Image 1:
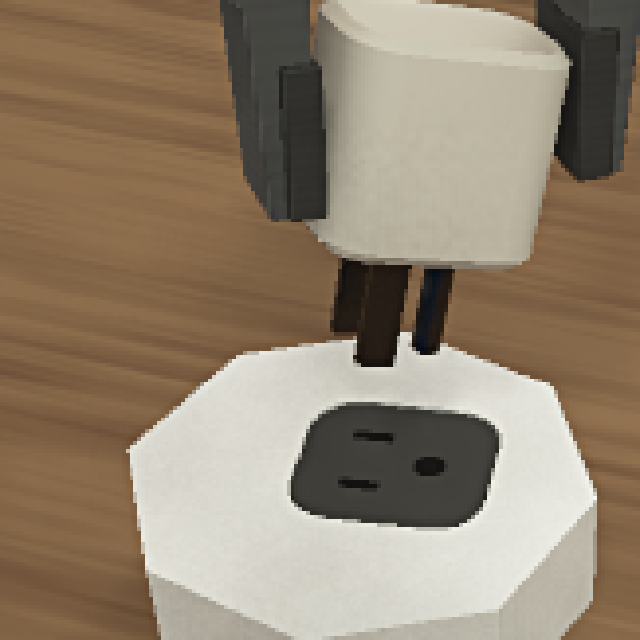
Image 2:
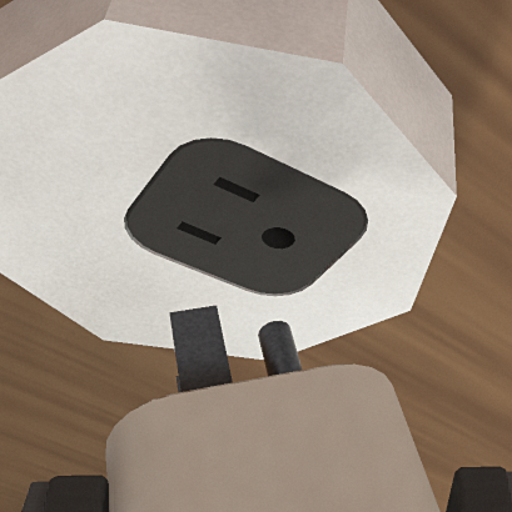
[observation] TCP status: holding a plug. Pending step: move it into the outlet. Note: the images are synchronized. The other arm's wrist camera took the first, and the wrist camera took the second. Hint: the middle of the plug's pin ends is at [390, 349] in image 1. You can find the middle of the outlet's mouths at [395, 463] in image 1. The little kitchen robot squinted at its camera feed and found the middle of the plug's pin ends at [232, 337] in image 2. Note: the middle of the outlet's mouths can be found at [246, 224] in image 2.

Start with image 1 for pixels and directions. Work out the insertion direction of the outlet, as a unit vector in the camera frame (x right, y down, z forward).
[0.01, 0.65, 0.76]
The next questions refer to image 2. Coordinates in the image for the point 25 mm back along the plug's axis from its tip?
[264, 482]
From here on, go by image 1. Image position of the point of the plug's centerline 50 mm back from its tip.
[446, 32]
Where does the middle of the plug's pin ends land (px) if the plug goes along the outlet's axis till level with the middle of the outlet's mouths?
[397, 456]
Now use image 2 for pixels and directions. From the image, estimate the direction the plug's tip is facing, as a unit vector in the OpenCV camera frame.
[-0.31, -0.58, 0.75]
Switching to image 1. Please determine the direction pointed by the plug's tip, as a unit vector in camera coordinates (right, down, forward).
[-0.20, 0.81, 0.55]
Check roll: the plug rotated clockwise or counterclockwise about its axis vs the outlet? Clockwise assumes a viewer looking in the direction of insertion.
counterclockwise
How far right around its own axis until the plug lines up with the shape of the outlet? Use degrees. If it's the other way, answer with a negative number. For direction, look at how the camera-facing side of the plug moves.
-30.0
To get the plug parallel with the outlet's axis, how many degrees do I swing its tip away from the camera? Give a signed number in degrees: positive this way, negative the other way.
14.5
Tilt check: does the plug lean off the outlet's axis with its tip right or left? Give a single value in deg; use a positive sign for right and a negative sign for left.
-12.9
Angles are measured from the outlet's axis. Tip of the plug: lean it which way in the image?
Right
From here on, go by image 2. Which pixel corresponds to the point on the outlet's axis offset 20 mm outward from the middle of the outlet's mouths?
[229, 328]
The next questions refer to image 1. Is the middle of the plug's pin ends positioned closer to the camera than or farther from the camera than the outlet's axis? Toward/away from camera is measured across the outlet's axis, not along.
farther
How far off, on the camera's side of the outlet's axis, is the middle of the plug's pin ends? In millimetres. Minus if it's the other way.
-1.6
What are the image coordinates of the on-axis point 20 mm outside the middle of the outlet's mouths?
[389, 367]
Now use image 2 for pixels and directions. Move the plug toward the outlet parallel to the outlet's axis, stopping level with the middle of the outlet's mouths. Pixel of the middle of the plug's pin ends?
[251, 219]
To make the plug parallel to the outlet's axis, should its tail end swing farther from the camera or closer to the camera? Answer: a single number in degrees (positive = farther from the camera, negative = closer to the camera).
12.3
